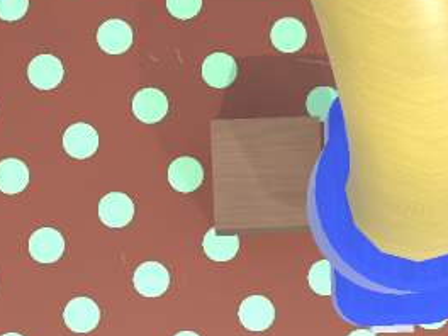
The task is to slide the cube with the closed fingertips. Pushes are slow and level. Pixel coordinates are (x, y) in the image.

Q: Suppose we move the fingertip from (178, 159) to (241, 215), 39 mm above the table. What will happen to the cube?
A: It slides, and turns counterclockwise by about 25° (seen from above).
